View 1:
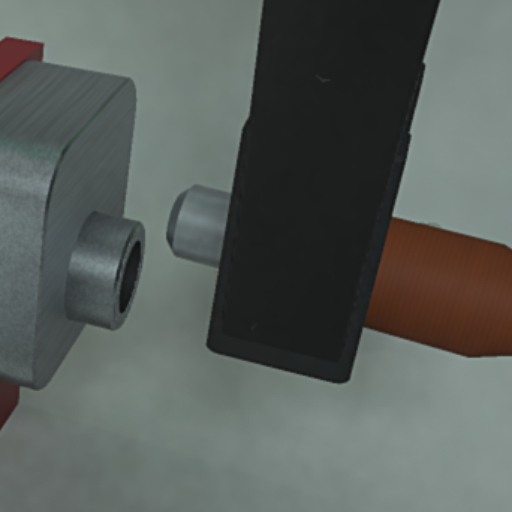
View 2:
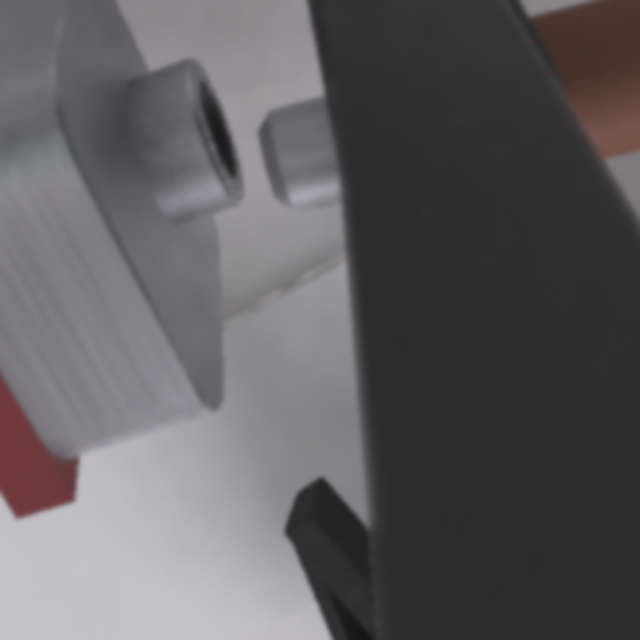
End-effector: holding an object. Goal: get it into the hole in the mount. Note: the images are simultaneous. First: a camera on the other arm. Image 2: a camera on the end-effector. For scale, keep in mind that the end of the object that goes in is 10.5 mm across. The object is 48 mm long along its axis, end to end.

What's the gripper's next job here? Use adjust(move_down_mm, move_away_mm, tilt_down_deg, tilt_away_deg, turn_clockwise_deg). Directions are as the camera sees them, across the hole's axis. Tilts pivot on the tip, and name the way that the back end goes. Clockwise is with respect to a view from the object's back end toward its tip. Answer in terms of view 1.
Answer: adjust(9.7, 4.6, -3, 4, 0)
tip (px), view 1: (175, 217)
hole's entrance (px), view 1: (129, 276)
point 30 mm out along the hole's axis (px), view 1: (339, 326)
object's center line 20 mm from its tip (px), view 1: (318, 256)
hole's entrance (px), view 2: (217, 129)
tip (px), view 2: (268, 165)
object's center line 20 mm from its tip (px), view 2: (467, 113)
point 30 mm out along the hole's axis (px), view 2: (489, 35)
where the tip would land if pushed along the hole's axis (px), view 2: (217, 182)
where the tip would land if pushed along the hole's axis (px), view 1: (139, 209)
